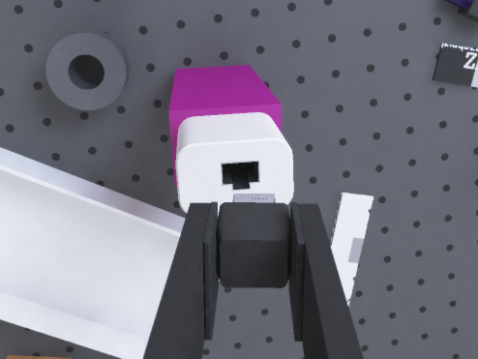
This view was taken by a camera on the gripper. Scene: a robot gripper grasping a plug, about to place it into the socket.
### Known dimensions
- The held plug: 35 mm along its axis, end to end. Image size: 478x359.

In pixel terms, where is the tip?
[254, 204]
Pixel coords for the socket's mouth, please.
[240, 172]
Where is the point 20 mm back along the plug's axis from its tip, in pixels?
[253, 234]
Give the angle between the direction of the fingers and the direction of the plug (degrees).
0
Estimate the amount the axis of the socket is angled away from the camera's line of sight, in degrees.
20
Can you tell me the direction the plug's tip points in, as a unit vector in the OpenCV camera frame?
[0.02, -0.25, 0.97]
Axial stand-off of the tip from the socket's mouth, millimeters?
27.7 mm
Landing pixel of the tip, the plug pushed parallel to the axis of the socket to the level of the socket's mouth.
[244, 172]
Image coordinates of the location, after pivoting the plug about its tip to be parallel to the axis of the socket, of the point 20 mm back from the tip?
[263, 234]
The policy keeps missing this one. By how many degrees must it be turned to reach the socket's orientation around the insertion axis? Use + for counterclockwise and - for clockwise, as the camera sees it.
3°
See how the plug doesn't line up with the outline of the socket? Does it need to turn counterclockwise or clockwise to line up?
counterclockwise
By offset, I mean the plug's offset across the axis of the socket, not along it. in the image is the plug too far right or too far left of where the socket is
too far right
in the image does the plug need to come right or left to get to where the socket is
left
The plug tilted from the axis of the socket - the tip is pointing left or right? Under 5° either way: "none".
right
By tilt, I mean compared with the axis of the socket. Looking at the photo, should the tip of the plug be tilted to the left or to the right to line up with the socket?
To the left.
